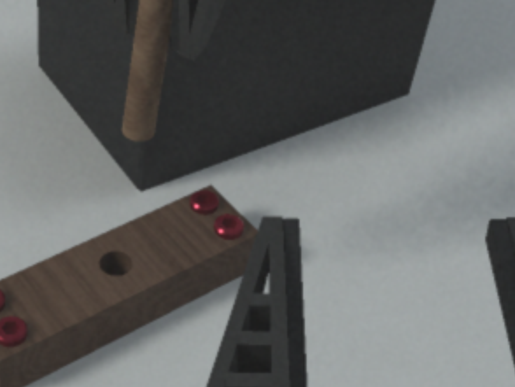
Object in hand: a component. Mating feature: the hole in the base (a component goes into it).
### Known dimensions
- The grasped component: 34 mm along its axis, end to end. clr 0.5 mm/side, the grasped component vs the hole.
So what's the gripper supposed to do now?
Swing the component's top 4 degrees to the left and 3 degrees nearer to the camera, pivoting on its tip. Move the component 3.0 mm to the left and 1.2 mm nearer to the camera. Then slide it straight in.
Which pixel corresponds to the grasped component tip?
[138, 131]
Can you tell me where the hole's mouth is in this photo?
[115, 263]
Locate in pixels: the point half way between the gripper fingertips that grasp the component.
[159, 38]
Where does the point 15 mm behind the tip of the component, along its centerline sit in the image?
[147, 66]
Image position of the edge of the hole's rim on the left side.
[99, 262]
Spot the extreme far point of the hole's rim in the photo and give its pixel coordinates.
[116, 251]
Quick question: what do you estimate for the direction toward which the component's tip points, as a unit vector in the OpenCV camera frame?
[-0.12, 0.78, 0.61]
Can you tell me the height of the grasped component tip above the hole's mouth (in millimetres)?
36.8 mm
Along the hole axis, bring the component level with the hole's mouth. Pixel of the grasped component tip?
[129, 260]
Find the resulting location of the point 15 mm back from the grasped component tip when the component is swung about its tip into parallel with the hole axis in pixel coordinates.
[142, 69]
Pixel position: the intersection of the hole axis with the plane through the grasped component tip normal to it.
[122, 134]
